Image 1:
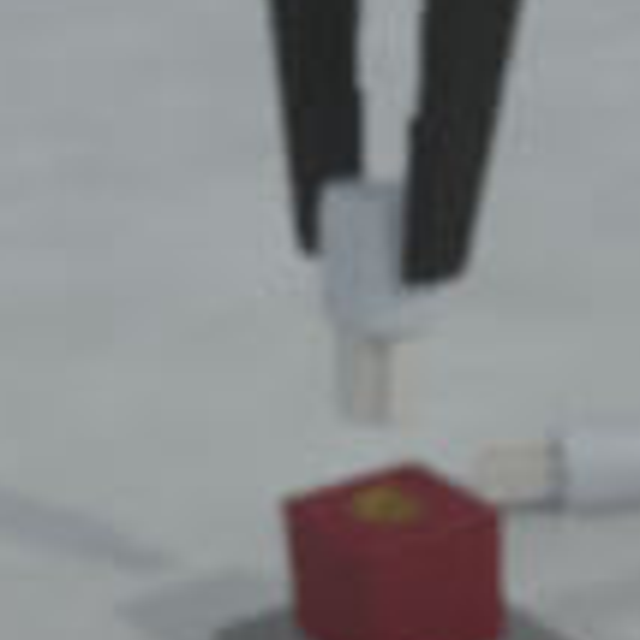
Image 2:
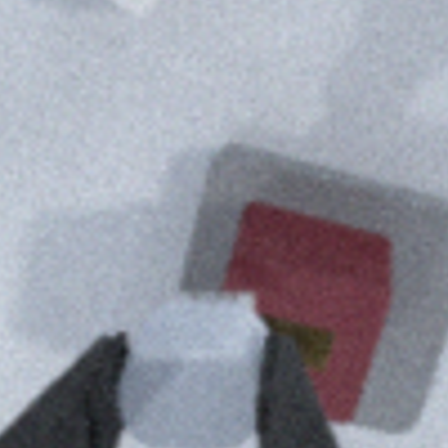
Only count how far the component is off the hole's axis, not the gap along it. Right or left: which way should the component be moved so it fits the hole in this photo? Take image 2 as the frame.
right

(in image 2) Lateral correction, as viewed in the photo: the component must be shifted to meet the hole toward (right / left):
Right

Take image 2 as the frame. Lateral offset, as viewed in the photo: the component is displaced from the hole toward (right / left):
Left

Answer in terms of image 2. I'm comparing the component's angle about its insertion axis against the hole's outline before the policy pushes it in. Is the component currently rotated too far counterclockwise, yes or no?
Yes.

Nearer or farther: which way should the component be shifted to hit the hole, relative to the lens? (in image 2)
Farther

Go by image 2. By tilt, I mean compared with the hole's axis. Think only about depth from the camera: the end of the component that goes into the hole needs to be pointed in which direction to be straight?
Toward the camera

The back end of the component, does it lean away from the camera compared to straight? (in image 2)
No

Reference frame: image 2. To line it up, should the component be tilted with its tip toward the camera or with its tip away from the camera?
Tilt it 7° with its tip toward the camera.
